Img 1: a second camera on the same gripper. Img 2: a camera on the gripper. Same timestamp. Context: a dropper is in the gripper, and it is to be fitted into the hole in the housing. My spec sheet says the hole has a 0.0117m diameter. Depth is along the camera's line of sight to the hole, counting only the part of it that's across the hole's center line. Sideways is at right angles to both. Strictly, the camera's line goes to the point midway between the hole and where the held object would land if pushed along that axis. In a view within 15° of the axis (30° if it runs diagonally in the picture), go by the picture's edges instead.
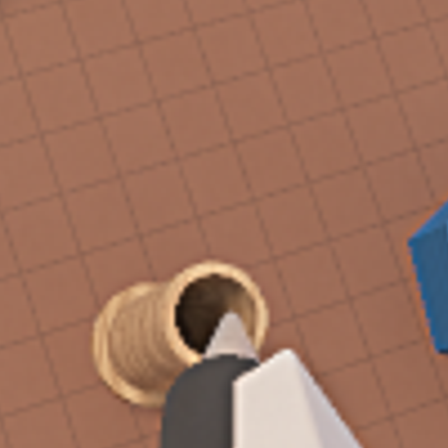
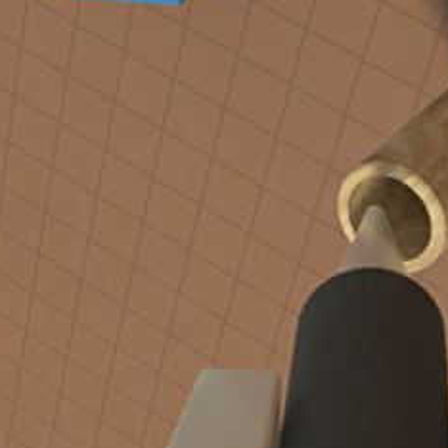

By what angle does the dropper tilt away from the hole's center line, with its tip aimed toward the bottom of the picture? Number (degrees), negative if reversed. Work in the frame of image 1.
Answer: -15
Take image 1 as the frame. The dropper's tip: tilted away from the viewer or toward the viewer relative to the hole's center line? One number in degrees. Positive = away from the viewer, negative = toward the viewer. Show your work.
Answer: Tip at (231, 320)
30 mm back along its center line: (229, 396)
If it were straight, that would be at (300, 291)
The difference has a component of 97.4 px toward the viewer
At about 8.1 px/mm, that's 97.4 / 8.1 = 12.0 mm
Its back end leans asin(12.0 / 30) = 24° that way, so its tip points away from the viewer
Answer: 24
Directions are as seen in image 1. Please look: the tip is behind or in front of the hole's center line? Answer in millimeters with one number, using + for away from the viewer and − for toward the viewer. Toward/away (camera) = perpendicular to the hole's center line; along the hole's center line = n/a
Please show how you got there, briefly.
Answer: Image 1: tip at (231, 320), hole at (216, 316)
Image 2: tip at (375, 214), hole at (389, 219)
Let g be the gap along the axis, d the offset away from image 1's camera, and s the offset downward in image 1
s ≈ 1.3 mm
In image 1 it looks 1.7 mm out along the axis: 0.29 g + 0.96 d - 0.01 s = 1.7
In image 2 it looks 0.8 mm out along the axis: 0.63 g + 0.35 d - 0.7 s = 0.8
Solving: g = 2.1 mm, d = 1.2 mm
Answer: 1.2
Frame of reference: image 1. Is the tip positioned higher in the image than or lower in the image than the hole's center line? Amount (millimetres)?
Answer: lower, 1.3 mm
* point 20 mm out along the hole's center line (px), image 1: (258, 298)
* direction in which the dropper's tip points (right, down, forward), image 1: [0.04, -0.19, 0.98]
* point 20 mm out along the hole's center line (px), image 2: (307, 295)
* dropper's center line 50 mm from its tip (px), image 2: (368, 395)
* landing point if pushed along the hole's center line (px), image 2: (383, 207)
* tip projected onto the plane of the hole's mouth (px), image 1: (227, 322)
